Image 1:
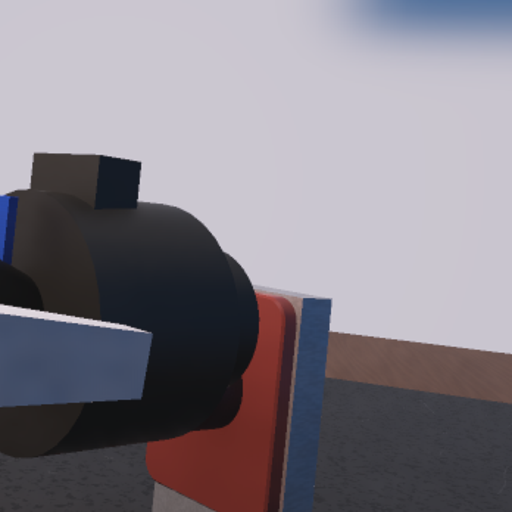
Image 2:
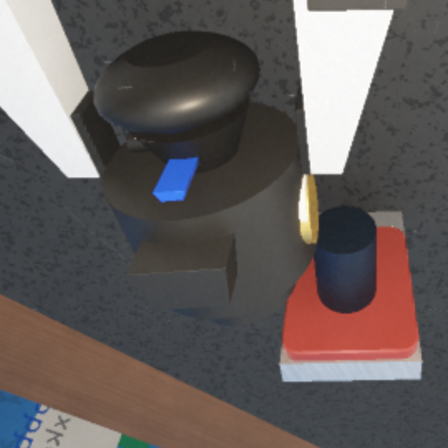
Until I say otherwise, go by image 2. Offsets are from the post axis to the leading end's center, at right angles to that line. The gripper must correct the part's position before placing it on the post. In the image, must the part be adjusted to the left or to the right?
To the right
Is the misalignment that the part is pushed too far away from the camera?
No
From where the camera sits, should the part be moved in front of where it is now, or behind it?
behind
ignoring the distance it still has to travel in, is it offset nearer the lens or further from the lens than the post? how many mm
nearer the lens, 16 mm
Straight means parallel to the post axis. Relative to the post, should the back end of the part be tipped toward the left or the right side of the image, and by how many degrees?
Toward the right side, 4 degrees
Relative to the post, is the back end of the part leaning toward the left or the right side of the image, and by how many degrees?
Toward the left side, 4 degrees
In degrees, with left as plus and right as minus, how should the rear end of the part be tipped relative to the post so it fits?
-4°
